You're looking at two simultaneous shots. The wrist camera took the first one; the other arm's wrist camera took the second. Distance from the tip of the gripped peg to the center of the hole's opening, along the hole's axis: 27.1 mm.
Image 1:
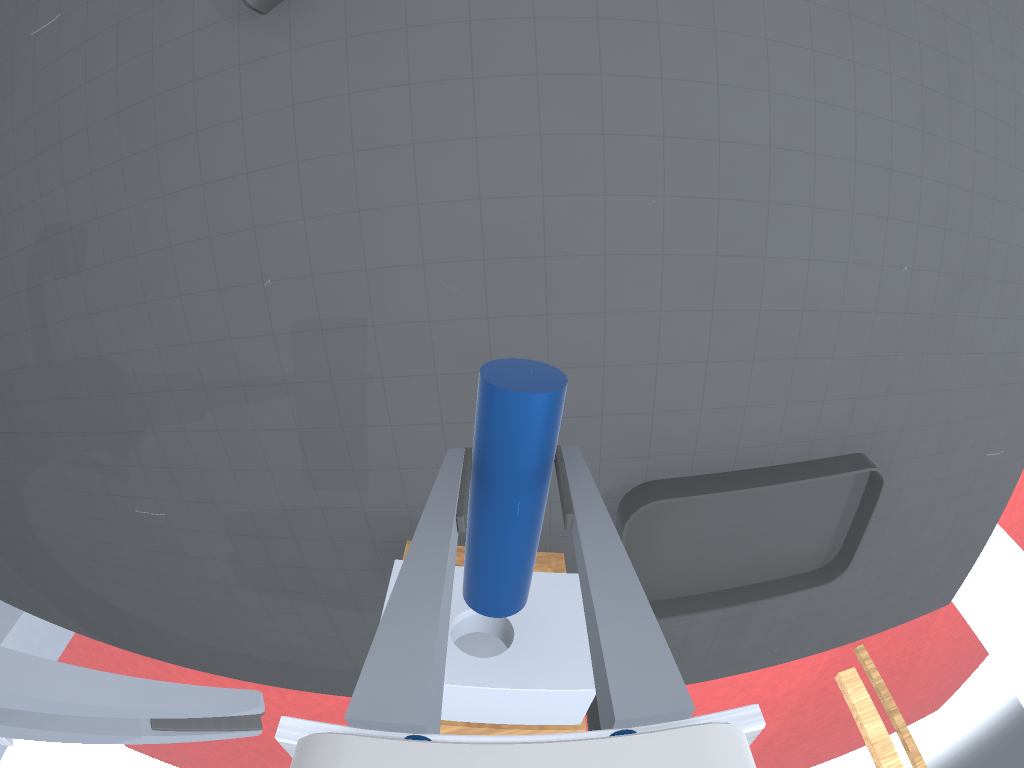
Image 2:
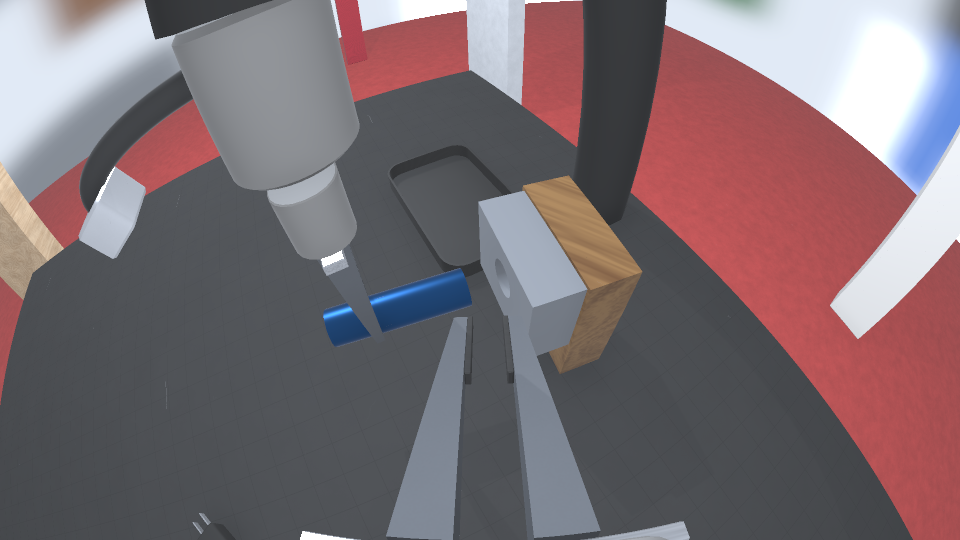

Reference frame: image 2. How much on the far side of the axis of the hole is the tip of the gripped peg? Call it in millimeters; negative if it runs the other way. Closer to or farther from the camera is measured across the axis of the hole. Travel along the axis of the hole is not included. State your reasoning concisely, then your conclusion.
Image 2: tip at (465, 286), hole at (502, 278)
Image 1: tip at (495, 592), hole at (482, 631)
Let g be the gap along the axis, d the offset away from image 2's camera, and s the offset downward in image 2
s ≈ -1.6 mm
In image 2 it looks 27.3 mm out along the axis: 0.97 g + 0.23 d = 27.3
In image 1 it looks 18.0 mm out along the axis: 0.59 g + 0.69 d + 0.43 s = 18.0
Solving: g = 27.2 mm, d = 3.8 mm
Final answer: 3.8

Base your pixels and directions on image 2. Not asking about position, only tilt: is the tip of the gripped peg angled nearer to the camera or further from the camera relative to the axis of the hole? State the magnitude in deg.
1 deg nearer

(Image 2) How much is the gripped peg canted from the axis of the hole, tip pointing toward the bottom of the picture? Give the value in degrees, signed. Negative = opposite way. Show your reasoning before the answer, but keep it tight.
Tip at (465, 286)
50 mm back along its center line: (399, 307)
If it were straight, that would be at (399, 306)
The difference has a component of 0.8 px toward the bottom of the picture
At about 1.4 px/mm, that's 0.8 / 1.4 = 0.6 mm
Its rear end leans asin(0.6 / 50) = 1° that way, so its tip points toward the top of the picture
Final answer: -1

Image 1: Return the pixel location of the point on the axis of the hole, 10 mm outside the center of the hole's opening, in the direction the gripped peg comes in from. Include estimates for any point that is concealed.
(483, 619)

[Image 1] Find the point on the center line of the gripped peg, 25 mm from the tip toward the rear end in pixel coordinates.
(500, 552)

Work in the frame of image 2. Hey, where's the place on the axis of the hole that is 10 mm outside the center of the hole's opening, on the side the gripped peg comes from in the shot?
(489, 282)

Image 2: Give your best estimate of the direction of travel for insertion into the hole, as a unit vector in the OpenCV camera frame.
[0.94, -0.27, 0.20]

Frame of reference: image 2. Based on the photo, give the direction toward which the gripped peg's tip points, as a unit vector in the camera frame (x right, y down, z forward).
[0.94, -0.29, 0.19]

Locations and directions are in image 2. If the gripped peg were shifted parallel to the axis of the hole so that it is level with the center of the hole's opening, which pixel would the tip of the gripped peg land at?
(500, 276)

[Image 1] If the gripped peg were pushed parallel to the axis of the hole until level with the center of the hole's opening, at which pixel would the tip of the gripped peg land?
(490, 628)

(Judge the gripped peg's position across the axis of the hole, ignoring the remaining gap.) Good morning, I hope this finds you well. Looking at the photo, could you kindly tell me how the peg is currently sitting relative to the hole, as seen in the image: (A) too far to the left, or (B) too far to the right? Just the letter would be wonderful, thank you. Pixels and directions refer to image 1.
B

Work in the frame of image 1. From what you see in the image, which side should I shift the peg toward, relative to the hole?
The left

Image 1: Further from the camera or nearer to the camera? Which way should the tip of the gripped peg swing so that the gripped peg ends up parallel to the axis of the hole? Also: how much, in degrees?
1 deg further

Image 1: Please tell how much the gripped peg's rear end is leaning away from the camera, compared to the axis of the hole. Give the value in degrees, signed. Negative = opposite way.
1
